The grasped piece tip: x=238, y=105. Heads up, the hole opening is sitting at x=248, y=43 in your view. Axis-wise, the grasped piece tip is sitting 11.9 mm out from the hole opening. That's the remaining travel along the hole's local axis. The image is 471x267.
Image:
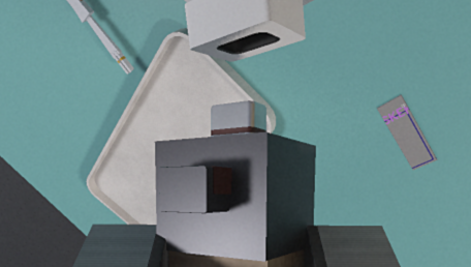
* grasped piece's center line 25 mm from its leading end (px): x=237, y=239
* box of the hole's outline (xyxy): [214, 31, 282, 54]
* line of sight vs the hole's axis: 73 degrees
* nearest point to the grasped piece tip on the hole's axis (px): x=254, y=108
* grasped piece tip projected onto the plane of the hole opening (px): x=231, y=37
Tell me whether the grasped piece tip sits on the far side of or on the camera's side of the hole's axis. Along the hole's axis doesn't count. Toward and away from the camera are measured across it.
camera's side
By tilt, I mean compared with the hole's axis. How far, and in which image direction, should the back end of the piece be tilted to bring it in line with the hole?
7° to the right
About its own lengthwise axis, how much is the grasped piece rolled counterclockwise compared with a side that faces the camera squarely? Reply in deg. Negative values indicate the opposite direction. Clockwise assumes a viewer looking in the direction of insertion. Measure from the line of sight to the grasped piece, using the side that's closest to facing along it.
32
